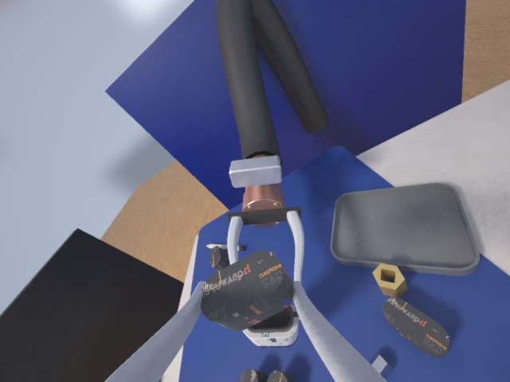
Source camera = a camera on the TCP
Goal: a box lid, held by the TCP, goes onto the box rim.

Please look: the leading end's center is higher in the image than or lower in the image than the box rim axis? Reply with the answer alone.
lower
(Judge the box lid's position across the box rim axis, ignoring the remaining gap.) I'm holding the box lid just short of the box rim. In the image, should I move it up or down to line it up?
up
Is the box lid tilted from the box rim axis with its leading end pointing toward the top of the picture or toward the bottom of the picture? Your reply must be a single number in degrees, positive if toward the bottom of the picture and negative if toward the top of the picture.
1
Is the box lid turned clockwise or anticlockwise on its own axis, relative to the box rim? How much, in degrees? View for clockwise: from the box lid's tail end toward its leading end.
anticlockwise, 18 degrees
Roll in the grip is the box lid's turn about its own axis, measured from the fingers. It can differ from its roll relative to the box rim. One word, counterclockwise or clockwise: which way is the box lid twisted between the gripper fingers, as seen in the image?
counterclockwise
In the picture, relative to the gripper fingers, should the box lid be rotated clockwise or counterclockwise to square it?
It should be rotated clockwise.
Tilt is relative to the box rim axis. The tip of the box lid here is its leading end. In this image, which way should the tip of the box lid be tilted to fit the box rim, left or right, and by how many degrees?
Left, 13 degrees
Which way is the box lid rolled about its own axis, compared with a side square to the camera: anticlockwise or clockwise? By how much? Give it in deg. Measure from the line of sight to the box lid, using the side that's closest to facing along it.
clockwise, 31 degrees
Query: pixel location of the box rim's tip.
(267, 314)
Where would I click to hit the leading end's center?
(257, 298)
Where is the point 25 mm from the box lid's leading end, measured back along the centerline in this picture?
(241, 284)
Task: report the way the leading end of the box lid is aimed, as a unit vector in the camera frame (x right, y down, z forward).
[0.37, 0.67, 0.65]
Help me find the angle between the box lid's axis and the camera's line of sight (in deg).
26 degrees
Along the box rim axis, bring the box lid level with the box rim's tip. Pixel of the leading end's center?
(267, 320)
